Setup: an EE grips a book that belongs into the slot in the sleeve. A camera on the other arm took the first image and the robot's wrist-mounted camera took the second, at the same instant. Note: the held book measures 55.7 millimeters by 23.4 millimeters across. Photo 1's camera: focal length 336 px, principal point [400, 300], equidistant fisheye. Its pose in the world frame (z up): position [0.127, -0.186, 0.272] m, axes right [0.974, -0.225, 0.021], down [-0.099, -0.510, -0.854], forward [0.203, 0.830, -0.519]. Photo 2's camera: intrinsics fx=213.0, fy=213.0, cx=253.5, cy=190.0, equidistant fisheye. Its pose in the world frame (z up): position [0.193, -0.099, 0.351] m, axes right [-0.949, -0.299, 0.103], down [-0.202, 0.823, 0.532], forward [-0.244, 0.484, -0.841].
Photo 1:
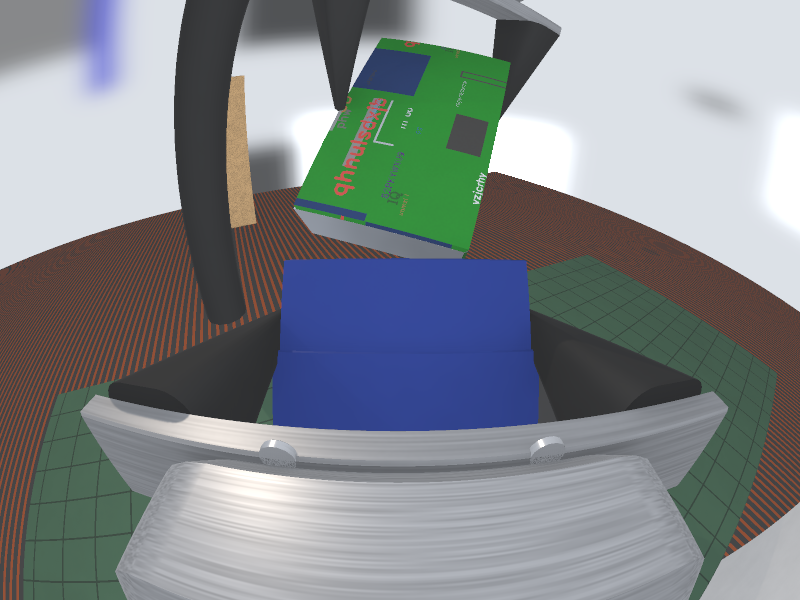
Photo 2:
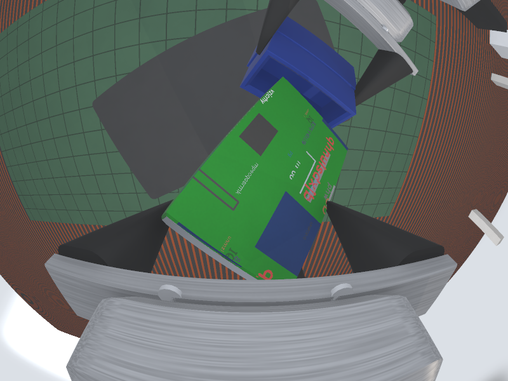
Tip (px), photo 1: [379, 240]
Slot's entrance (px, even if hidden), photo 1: [405, 273]
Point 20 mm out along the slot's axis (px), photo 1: [404, 213]
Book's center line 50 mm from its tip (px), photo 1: [420, 125]
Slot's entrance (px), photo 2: [299, 98]
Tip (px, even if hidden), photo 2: [305, 120]
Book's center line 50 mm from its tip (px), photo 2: [267, 183]
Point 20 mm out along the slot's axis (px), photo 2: [295, 122]
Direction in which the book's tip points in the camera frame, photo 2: [0.48, -0.76, 0.45]
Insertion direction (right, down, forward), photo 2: [0.23, -0.90, 0.36]
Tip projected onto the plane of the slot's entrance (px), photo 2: [306, 107]
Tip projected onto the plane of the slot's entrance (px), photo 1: [379, 275]
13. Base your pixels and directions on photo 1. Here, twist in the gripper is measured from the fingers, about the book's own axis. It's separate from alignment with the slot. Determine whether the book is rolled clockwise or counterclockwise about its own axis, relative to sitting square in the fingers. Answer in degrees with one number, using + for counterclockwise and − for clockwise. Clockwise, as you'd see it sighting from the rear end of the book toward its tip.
-32.2
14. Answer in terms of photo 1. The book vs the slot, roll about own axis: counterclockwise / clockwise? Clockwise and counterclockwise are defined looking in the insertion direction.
Clockwise
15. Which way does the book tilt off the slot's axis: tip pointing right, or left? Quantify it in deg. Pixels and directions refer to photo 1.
Left, 17.0°
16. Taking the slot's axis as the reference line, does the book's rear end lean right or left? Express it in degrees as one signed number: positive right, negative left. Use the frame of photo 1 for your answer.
17.0
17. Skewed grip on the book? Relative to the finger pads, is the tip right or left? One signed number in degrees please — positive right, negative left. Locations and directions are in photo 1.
-28.9
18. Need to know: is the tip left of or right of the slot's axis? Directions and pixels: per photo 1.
Left
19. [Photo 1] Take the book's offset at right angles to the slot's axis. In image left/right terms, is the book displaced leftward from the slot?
Yes
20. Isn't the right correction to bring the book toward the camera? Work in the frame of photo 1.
Yes
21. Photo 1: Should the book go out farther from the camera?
No
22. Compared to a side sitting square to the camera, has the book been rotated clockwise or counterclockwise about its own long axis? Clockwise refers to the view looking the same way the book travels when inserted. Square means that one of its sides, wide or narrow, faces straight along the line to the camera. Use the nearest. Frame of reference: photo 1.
Clockwise
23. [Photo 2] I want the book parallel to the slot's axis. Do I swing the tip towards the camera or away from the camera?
Towards
